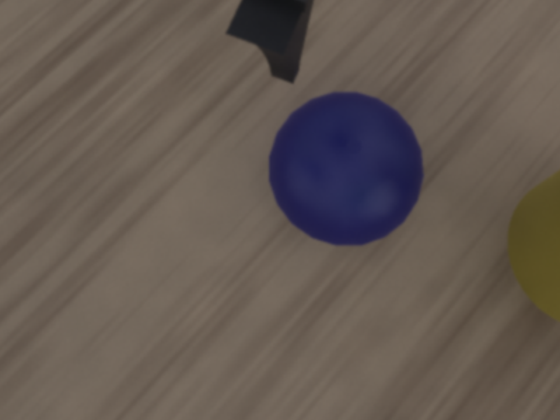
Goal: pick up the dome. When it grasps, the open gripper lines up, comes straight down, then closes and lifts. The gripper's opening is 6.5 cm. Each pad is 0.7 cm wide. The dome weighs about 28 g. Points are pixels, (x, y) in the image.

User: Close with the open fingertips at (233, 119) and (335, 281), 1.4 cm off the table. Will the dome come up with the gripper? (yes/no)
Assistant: no
